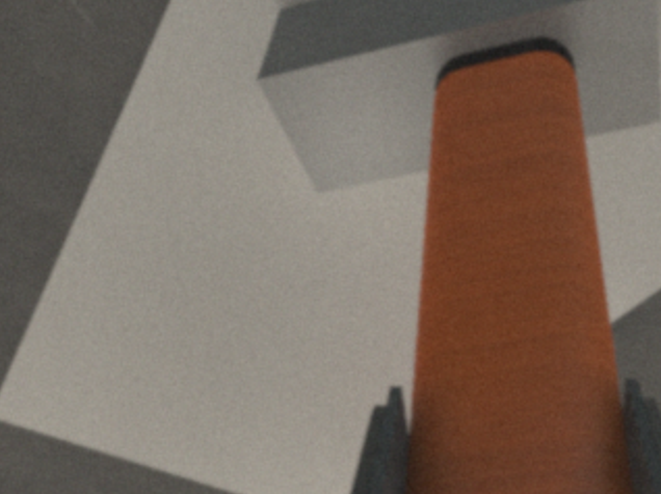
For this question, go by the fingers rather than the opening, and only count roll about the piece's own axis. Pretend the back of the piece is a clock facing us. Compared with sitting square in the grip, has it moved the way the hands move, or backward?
It has moved backward, 11°.
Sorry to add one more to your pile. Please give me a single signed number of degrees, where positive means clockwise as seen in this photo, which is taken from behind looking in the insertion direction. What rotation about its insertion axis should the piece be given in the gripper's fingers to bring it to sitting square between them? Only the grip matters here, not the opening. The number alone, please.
11
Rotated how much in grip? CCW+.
+11°
